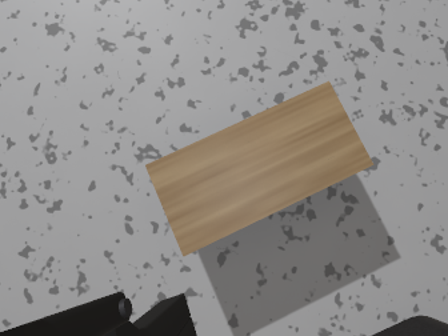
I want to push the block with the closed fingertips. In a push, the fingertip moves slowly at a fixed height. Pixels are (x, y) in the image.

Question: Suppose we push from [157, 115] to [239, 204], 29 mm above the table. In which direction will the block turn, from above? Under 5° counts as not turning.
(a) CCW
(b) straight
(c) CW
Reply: a
